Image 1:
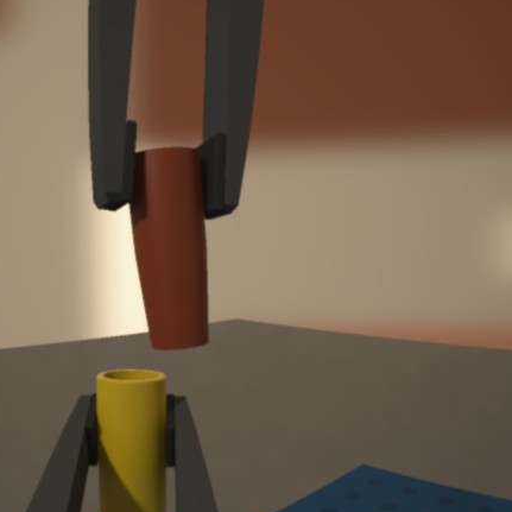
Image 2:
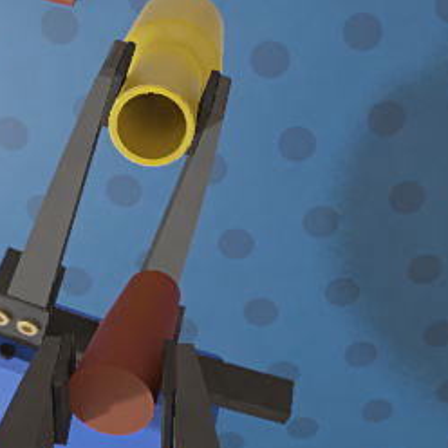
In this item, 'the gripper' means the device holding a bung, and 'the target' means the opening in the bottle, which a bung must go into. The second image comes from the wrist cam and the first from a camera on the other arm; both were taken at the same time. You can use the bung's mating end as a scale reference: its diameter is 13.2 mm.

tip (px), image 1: (180, 344)
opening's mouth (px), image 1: (131, 375)
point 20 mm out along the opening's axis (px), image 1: (131, 291)
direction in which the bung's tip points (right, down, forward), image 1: [0.10, 0.99, -0.08]
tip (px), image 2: (153, 293)
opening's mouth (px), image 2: (151, 126)
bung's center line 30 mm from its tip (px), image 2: (116, 383)
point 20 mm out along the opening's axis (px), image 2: (140, 164)
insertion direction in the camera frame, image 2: [0.05, -0.20, 0.98]
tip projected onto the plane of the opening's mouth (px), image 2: (158, 267)
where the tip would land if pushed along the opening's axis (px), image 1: (180, 402)
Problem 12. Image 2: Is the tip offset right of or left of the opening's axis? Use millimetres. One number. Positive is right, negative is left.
+7.4
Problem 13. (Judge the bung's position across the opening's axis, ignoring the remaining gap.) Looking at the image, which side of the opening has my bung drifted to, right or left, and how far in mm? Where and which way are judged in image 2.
Right, 7.4 mm
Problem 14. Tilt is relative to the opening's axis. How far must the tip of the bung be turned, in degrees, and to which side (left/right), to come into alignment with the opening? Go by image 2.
6 degrees, left
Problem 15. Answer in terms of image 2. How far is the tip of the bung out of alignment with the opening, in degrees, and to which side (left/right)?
6 degrees, right
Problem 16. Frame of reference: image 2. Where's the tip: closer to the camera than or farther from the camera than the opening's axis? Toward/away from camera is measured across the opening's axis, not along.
farther
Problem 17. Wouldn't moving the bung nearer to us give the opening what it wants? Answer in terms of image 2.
Yes
